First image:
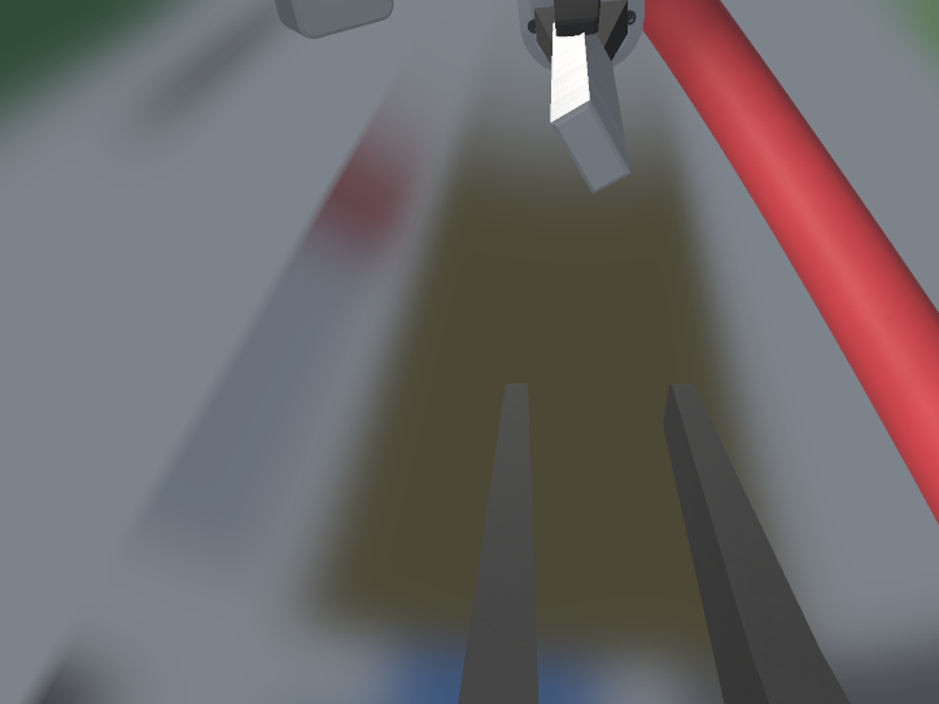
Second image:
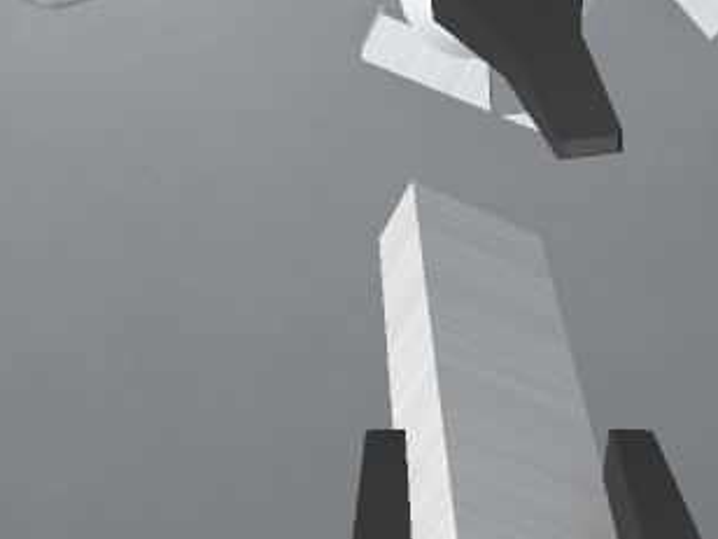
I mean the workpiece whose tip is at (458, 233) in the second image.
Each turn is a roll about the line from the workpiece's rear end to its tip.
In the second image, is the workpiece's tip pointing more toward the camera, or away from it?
Away
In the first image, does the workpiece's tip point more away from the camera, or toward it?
Toward
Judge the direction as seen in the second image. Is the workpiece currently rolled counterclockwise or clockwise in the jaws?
Clockwise
